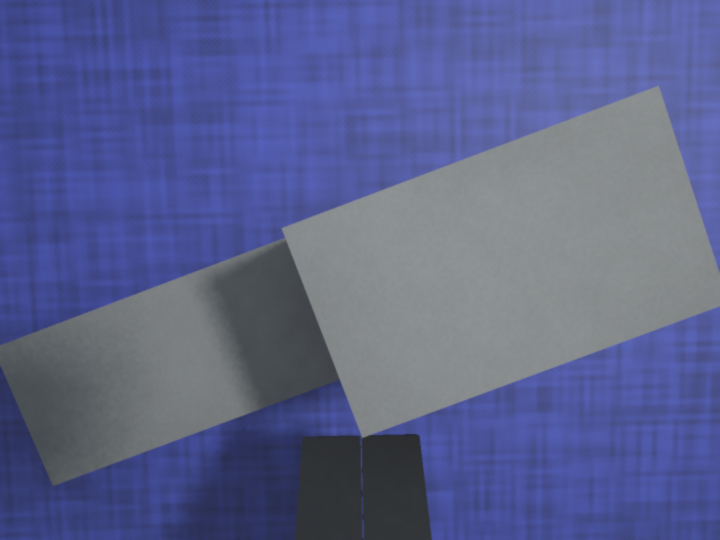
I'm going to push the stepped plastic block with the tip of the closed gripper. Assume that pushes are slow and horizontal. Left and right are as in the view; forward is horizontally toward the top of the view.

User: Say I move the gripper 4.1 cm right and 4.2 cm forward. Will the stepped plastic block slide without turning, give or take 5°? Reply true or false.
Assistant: false
